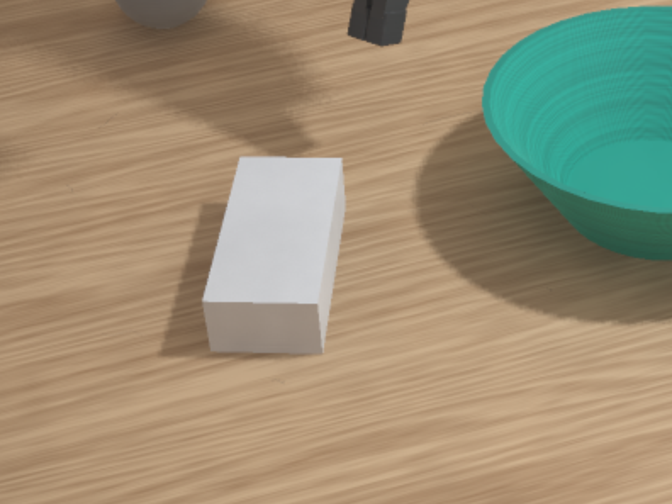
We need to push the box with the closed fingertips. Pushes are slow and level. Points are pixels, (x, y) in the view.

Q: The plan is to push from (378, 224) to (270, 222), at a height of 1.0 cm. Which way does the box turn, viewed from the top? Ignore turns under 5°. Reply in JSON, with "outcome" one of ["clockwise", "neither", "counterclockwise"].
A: {"outcome": "counterclockwise"}
